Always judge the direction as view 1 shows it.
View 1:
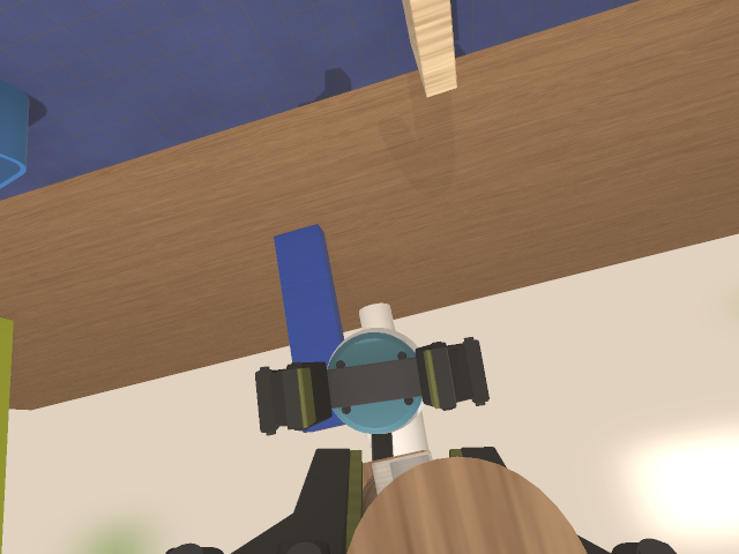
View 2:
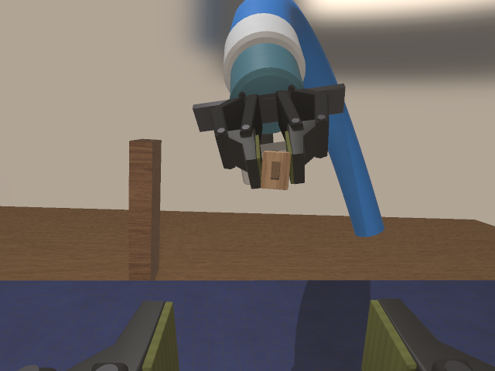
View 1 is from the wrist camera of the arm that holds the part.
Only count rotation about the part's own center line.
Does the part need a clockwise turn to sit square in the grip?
yes
